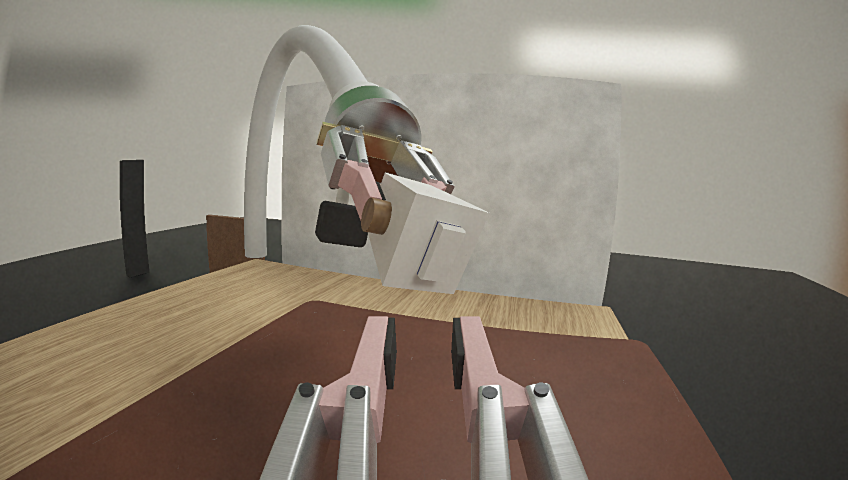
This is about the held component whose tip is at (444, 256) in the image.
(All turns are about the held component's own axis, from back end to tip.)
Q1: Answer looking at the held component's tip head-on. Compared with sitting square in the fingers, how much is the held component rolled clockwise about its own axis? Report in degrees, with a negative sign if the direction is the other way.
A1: 2.3
